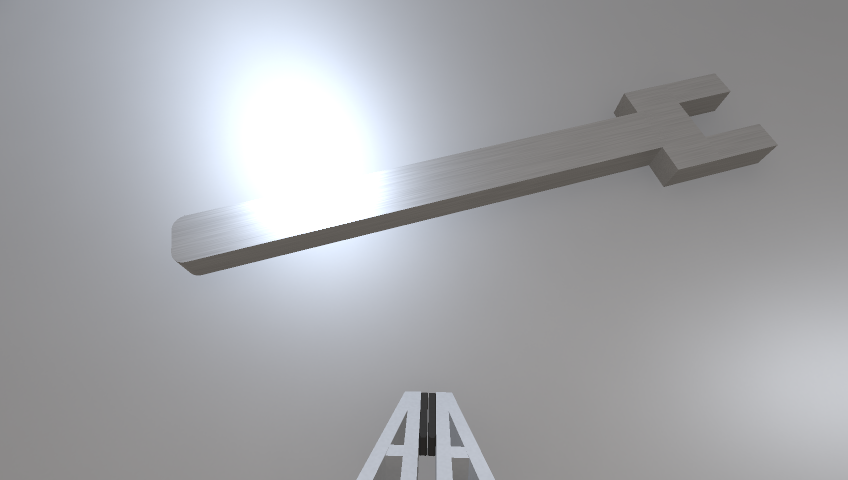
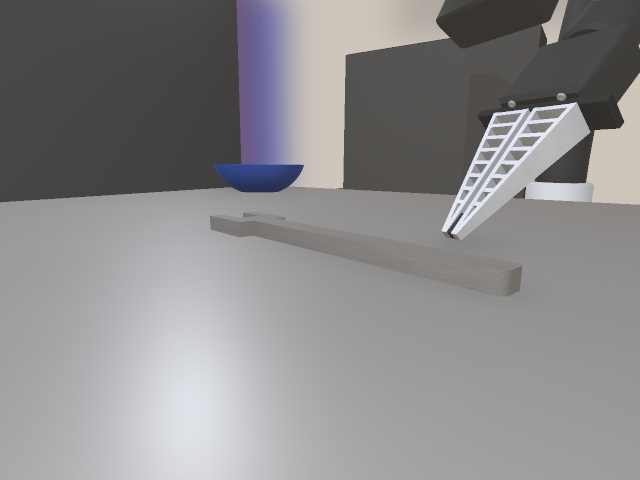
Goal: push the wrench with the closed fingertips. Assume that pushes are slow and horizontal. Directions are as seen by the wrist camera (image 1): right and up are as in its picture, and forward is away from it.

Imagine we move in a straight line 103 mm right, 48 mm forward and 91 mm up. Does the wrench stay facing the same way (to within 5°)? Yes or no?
No
